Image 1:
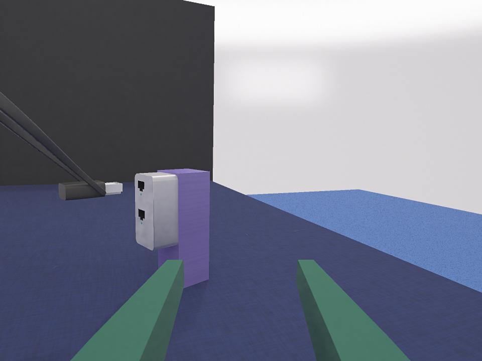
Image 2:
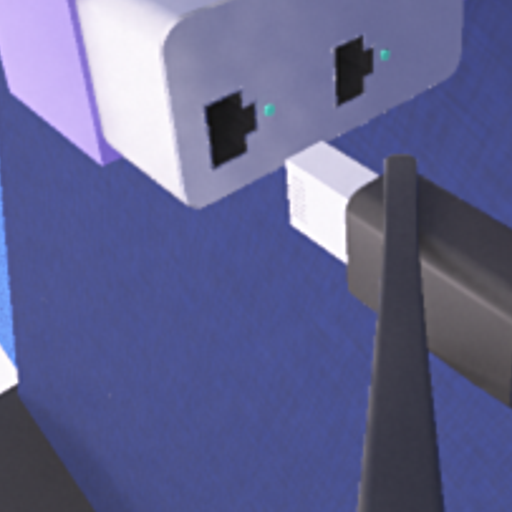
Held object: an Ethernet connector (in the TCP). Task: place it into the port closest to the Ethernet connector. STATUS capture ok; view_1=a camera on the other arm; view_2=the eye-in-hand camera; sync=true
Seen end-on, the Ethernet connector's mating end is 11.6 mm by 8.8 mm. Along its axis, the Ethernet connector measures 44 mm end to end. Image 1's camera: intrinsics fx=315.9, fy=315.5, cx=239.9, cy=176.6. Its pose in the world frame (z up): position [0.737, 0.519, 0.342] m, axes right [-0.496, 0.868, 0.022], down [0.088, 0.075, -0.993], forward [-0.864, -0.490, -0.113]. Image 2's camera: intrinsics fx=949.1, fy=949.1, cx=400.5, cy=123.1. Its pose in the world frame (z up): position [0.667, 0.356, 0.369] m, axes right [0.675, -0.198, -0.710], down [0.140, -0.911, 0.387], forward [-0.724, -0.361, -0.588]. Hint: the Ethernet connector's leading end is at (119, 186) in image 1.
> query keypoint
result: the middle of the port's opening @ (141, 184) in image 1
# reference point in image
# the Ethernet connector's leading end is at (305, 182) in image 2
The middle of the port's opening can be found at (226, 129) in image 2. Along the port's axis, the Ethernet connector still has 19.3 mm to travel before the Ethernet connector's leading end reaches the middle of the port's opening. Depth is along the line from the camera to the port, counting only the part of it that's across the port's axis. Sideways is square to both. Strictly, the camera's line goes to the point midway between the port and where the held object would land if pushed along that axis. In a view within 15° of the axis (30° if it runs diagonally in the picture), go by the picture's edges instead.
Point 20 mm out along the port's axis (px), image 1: (118, 186)
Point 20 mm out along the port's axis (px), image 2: (308, 184)
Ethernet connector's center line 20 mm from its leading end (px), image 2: (402, 246)
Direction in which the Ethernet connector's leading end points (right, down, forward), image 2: [-0.70, -0.39, 0.59]
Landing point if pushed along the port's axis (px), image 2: (226, 129)
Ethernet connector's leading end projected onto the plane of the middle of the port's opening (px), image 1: (141, 184)
